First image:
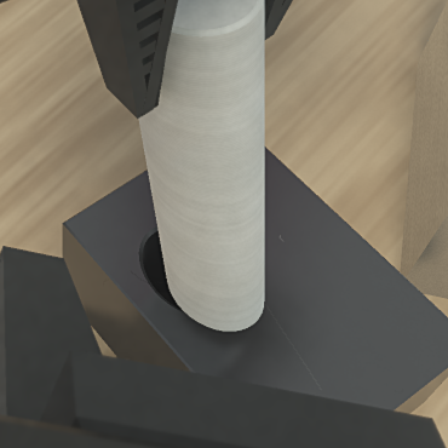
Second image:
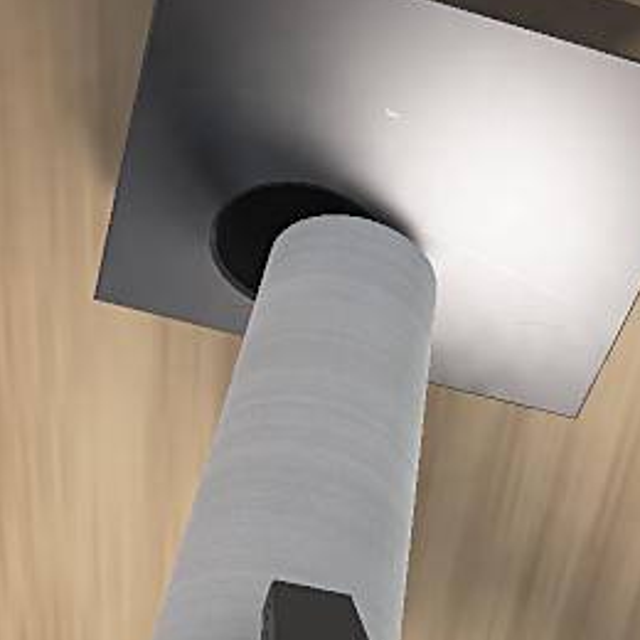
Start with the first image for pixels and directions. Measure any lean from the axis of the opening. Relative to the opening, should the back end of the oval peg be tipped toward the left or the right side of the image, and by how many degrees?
Toward the right side, 10 degrees
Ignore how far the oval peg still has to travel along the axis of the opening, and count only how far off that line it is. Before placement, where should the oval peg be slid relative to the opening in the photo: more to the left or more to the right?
It should be slid more to the left.
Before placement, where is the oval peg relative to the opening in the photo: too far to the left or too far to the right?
It's too far to the right.
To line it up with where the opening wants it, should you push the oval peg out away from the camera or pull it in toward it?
Push out
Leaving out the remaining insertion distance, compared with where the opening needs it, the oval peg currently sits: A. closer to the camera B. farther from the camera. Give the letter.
A
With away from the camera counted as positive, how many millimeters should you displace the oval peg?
5.5 mm
